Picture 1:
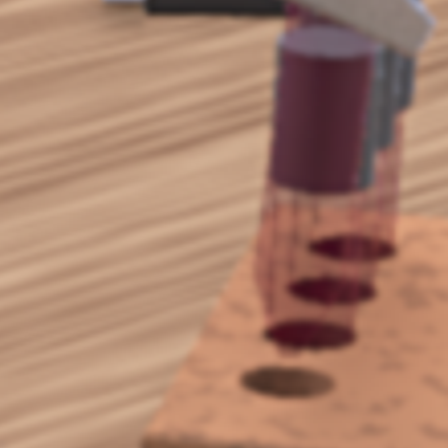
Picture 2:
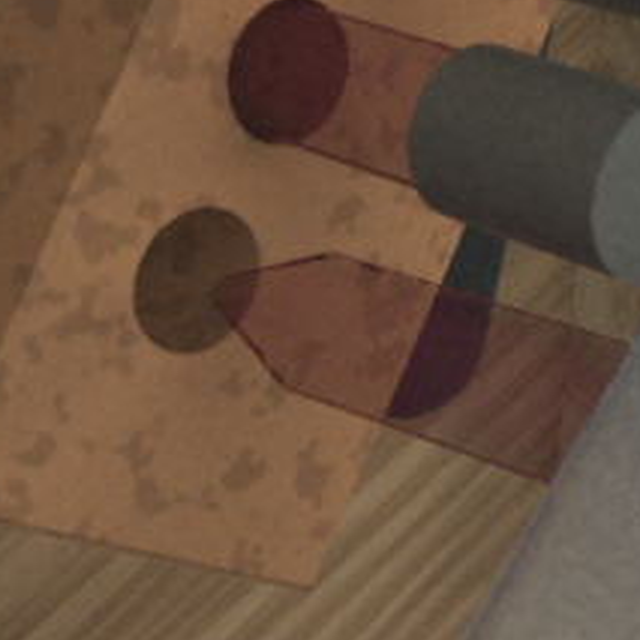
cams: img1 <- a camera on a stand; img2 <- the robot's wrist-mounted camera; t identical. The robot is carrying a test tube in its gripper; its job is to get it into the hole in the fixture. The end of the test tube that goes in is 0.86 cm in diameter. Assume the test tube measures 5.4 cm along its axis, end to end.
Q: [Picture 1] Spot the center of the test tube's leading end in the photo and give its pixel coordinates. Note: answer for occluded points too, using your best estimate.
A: x=288, y=355
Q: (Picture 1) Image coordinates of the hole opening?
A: x=286, y=382
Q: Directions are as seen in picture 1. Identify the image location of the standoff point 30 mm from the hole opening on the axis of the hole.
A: x=306, y=83
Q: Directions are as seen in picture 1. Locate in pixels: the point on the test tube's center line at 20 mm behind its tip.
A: x=314, y=155
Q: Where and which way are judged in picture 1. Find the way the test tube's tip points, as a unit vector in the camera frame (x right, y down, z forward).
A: [-0.07, 0.92, 0.37]
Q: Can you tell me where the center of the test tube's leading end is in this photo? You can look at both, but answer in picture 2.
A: x=226, y=292
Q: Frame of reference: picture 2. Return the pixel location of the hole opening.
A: x=198, y=281
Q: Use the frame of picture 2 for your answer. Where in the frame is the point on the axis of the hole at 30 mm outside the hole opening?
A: x=554, y=433
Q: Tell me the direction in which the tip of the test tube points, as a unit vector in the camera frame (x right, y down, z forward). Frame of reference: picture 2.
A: [-0.83, -0.25, 0.50]
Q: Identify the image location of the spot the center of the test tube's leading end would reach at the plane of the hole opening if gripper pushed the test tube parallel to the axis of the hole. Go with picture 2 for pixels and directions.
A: x=198, y=280
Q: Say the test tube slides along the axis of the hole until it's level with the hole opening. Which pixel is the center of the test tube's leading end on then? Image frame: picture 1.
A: x=286, y=382
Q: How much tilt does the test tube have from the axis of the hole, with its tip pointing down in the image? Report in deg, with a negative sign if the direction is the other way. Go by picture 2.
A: 3
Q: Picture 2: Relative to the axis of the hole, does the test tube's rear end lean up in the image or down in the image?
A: up
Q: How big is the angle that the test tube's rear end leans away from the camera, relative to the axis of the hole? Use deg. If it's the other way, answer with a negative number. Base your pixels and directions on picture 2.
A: 3
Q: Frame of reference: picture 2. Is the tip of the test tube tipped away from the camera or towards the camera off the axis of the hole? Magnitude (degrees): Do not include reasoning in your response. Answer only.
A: 3° towards
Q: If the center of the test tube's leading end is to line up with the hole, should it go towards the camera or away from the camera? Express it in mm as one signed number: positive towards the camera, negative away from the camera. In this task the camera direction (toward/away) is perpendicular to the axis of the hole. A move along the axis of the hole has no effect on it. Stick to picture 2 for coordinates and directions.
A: -0.1
